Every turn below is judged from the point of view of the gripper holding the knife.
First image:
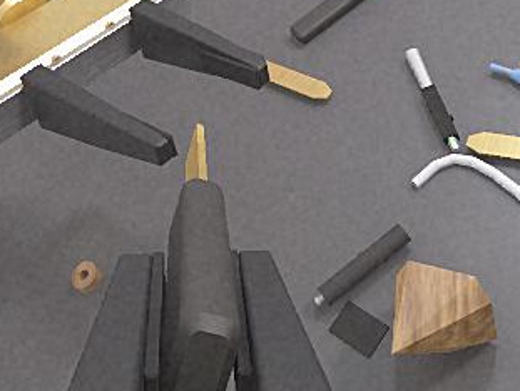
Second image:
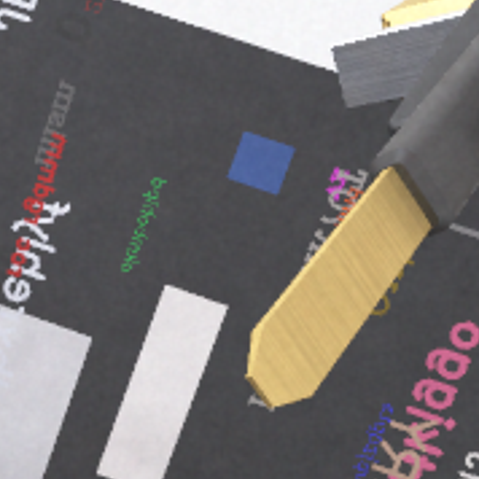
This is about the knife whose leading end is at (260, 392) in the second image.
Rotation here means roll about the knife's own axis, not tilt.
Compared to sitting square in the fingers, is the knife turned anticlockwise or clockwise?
clockwise
